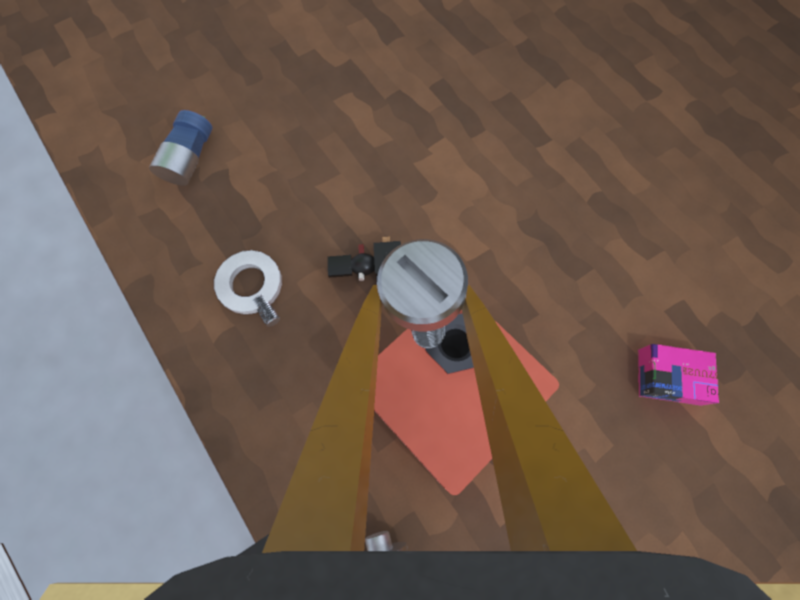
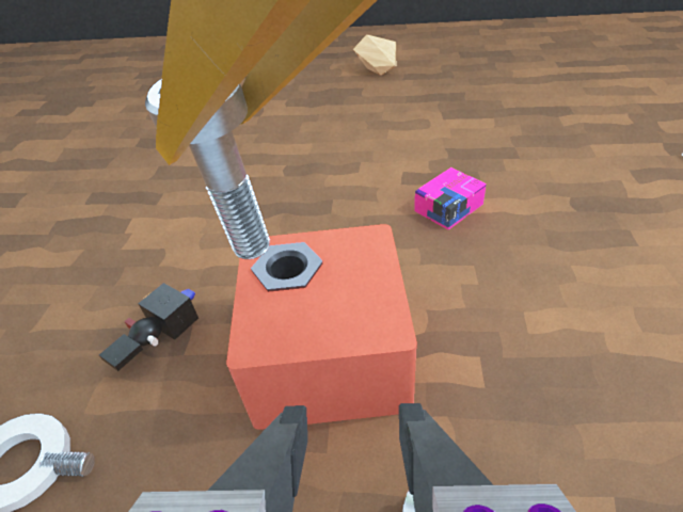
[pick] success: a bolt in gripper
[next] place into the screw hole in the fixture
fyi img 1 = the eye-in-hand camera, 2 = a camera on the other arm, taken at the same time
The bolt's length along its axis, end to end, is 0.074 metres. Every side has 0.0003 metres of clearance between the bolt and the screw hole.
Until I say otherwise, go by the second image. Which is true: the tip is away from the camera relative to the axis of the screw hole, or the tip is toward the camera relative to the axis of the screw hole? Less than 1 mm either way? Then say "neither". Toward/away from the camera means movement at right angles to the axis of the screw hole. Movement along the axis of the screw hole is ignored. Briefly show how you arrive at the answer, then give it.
The second image: tip at [252, 247], screw hole at [286, 264]
The first image: tip at [428, 332], screw hole at [456, 342]
Let g be the gap along the axis, d the offset away from the second image's camera, and s the offset to the right in the second image
s ≈ -13.1 mm
In the second image it looks 10.4 mm out along the axis: 0.73 g + 0.68 d + 0.03 s = 10.4
In the first image it looks -2.0 mm out along the axis: 0.25 g + 0.96 d - 0.12 s = -2.0
Solving: g = 24.1 mm, d = -10.0 mm
So: toward
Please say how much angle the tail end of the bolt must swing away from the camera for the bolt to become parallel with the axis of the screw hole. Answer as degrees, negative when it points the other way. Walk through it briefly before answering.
If it were straight, the bolt would be seen about 50° from end-on
It's seen about 47° from end-on
Its tail end leans 50 - 47 = 3° toward the camera, so its tip points away from the camera
So: +3
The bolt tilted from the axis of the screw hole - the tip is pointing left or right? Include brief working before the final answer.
Tip at [252, 247]
50 mm back along its center line: [214, 149]
If it were straight, that would be at [223, 143]
The difference has a component of 9.4 px left
At about 2.87 px/mm, that's 9.4 / 2.87 = 3.3 mm
Its tail end leans asin(3.3 / 50) = 4° that way, so its tip points right
So: right
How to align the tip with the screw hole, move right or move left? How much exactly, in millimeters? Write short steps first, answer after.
Tip at [252, 247], screw hole at [286, 264]
Gap along the axis ≈ 24.0 mm
Pushed straight in, it lands at [263, 285]
Its miss has a component of 28.0 px left
Scale that way ≈ 2.14 px/mm
Offset = 28.0 / 2.14 = 13.1 mm
So: right, 13.1 mm
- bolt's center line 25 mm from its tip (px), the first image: [426, 318]
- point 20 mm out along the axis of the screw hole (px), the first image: [461, 333]
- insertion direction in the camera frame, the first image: [0.00, 0.32, 0.95]
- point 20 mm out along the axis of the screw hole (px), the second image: [279, 232]
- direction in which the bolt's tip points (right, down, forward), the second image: [0.11, 0.67, 0.73]
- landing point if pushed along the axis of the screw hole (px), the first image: [425, 343]
